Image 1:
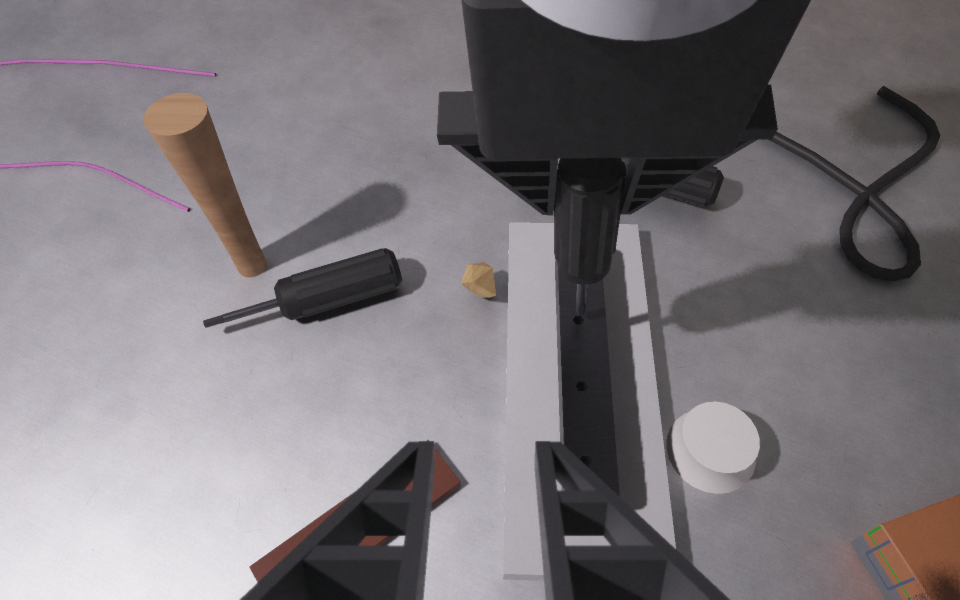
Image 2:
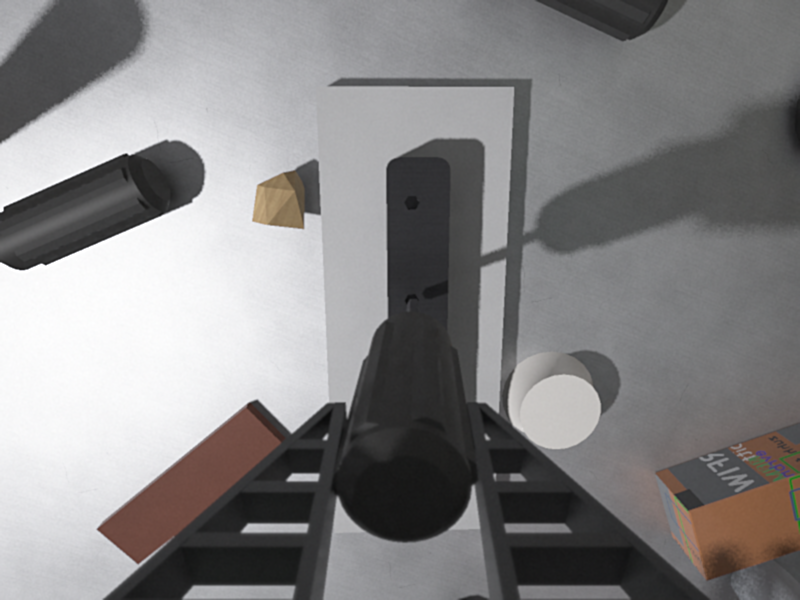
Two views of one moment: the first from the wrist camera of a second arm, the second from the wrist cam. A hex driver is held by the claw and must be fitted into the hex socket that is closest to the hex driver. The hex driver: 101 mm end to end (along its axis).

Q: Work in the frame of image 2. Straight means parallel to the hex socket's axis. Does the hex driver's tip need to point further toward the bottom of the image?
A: Yes
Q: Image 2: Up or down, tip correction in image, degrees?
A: Down 2°
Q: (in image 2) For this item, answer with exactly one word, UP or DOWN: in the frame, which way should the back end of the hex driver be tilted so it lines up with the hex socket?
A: UP
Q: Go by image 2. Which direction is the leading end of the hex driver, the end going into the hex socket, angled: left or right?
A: right
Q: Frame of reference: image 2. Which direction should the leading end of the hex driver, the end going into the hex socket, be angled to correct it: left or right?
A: left
